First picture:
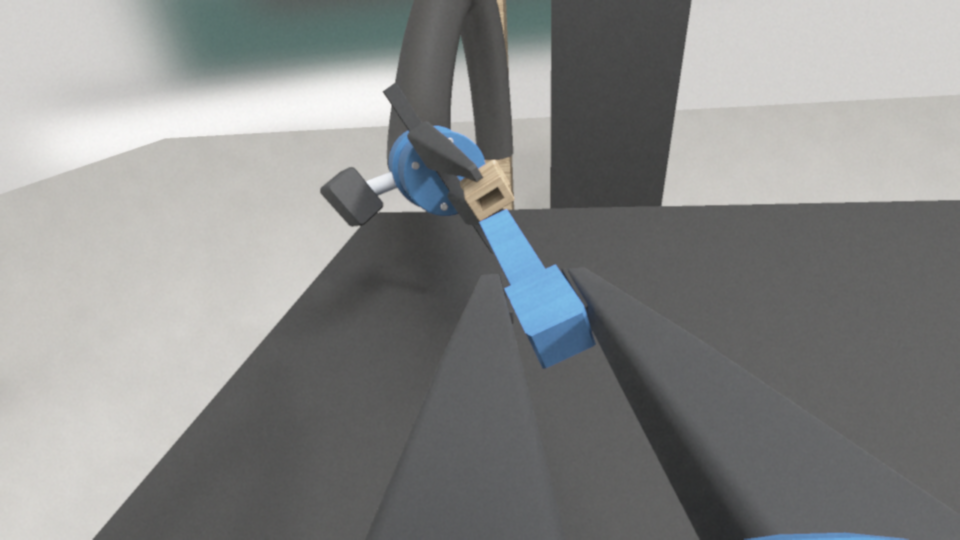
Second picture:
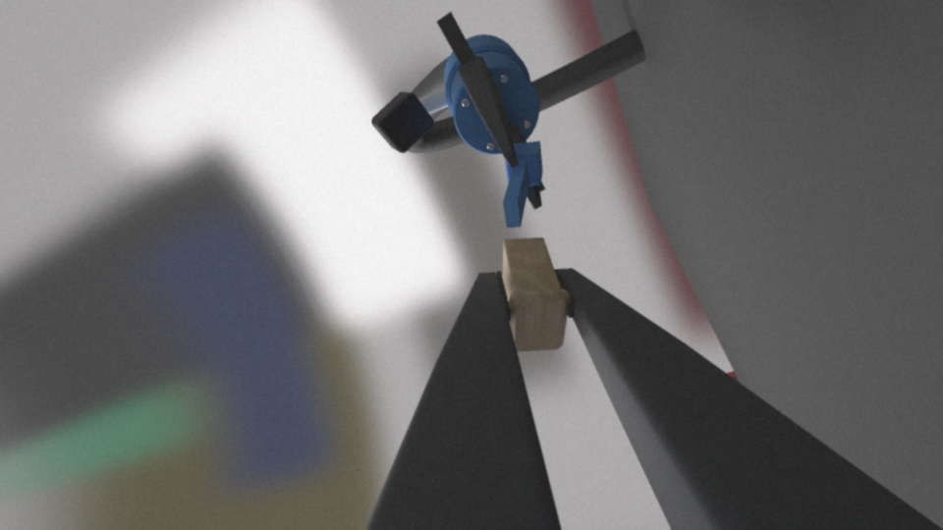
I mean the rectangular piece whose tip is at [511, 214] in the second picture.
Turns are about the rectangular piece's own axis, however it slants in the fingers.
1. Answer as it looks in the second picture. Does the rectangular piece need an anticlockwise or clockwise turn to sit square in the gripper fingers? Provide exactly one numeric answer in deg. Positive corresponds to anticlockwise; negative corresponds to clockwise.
19.1
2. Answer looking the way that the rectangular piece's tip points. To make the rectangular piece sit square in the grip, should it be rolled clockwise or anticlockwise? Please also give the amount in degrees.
clockwise, 19.1 deg
